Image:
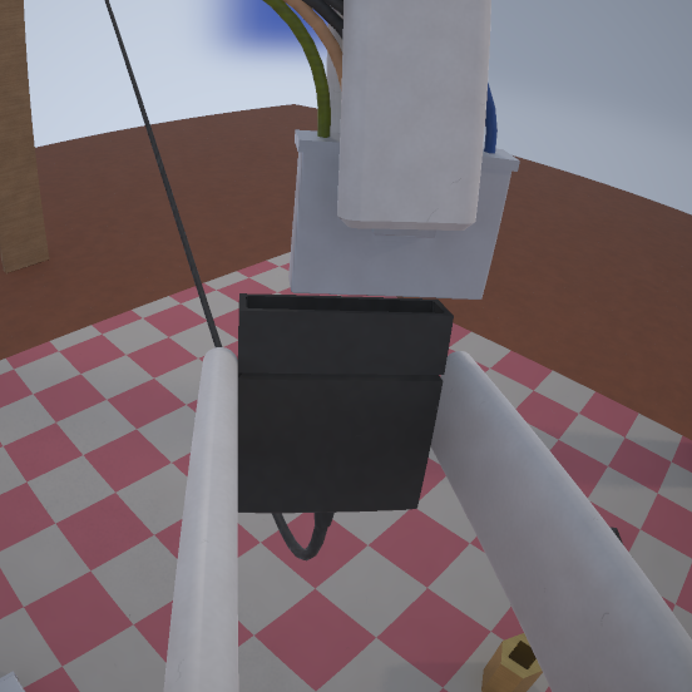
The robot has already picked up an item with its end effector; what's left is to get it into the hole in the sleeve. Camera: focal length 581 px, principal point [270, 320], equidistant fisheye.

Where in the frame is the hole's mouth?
[345, 304]

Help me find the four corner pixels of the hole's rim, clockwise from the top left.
[245, 295], [434, 301], [445, 313], [246, 308]

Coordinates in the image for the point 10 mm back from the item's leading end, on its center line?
[395, 239]

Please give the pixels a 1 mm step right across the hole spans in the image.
5.4

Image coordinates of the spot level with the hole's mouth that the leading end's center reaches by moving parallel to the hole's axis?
[385, 305]

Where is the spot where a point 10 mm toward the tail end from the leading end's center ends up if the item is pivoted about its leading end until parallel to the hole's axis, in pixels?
[392, 235]

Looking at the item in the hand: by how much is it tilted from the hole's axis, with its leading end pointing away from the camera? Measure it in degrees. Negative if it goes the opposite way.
+10.5

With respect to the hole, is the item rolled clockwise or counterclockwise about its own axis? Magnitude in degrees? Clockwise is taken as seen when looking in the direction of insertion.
counterclockwise, 0.5°

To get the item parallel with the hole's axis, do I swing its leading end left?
no

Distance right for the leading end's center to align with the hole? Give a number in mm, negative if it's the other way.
-7.4

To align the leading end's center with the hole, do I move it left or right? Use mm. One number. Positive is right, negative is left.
-7.4

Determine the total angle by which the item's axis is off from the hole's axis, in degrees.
11.0°
